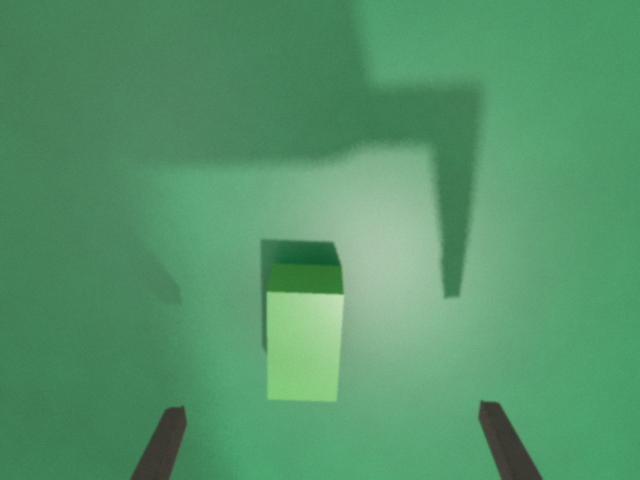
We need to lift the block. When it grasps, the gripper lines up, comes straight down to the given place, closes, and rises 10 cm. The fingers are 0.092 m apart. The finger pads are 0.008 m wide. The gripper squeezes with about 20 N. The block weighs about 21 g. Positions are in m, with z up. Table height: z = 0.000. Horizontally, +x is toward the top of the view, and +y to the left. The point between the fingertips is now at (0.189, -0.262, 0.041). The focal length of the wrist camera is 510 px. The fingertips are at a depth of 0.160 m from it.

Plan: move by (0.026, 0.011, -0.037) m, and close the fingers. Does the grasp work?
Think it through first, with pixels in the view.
Open fingertips: (171, 284) and (427, 278)
Their height above the table: 0.005 m
Way in: clear.
The fingers overlap it by 0.016 m from their tips.
Width at the pads: 0.024 m
Once gripped, the pads press on it head-on.
Weight: about 21 g
Center of mass: (304, 332), 0.019 m horizontally from the middle of where it's gripped
The pads can hold that.
Answer: Yes.

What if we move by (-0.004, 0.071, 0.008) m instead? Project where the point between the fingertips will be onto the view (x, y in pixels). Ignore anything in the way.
(99, 440)
